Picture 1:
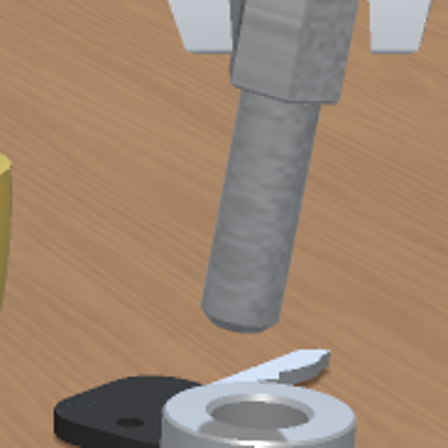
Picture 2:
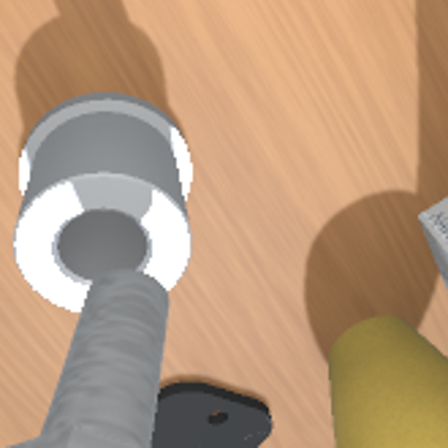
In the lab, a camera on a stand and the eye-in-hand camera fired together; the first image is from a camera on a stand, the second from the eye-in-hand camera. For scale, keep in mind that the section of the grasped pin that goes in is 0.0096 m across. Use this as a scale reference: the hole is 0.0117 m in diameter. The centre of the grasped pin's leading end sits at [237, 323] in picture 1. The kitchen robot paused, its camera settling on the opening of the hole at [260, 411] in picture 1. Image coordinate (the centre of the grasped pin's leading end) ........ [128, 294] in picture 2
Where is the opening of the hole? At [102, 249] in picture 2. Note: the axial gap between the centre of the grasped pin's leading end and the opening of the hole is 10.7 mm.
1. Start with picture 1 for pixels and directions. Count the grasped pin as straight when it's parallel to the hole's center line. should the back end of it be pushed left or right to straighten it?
left

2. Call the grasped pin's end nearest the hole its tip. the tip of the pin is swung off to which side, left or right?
left
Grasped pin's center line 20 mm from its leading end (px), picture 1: [268, 163]
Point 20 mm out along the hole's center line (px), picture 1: [270, 249]
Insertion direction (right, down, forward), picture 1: [-0.07, 0.98, 0.20]
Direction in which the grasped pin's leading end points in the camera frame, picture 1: [-0.20, 0.96, 0.20]
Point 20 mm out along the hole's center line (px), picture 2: [98, 344]
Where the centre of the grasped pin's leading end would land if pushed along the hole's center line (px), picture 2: [127, 248]
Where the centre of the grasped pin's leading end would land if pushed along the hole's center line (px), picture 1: [232, 409]

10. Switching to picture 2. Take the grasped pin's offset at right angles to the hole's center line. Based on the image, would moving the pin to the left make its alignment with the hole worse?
No

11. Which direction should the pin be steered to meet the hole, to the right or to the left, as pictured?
It should be steered to the left.
